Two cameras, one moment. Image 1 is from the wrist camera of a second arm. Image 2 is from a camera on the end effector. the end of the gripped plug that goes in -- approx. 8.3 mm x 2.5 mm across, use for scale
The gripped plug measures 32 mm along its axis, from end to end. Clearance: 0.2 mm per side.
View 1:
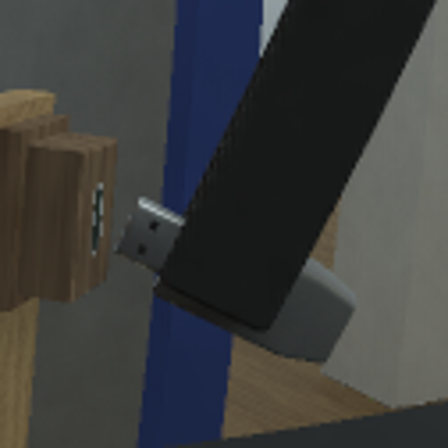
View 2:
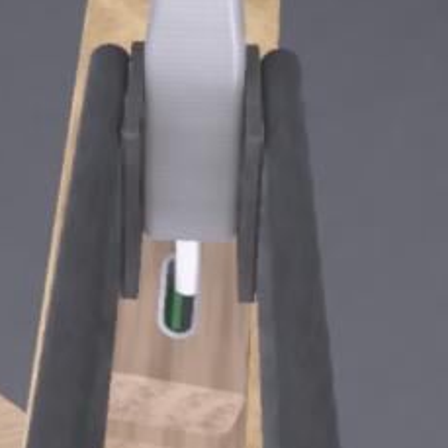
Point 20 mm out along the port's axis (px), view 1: (243, 239)
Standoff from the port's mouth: 4.1 mm
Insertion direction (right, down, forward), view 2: [-0.22, 0.61, 0.76]
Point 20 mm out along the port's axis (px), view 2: (230, 171)
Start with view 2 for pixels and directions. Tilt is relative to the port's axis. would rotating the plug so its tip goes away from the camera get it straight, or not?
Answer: yes
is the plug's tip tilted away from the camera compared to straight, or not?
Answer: no
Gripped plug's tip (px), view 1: (126, 224)
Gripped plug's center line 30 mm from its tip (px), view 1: (327, 322)
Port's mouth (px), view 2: (179, 294)
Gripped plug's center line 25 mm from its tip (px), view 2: (196, 28)
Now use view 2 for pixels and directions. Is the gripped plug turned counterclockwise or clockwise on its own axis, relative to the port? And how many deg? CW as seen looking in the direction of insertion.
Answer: 0 degrees
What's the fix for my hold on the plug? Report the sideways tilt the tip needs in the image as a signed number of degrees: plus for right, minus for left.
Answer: -17°
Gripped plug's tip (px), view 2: (188, 270)
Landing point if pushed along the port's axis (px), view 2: (179, 294)
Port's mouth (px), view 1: (96, 219)
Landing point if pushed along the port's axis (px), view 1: (96, 219)
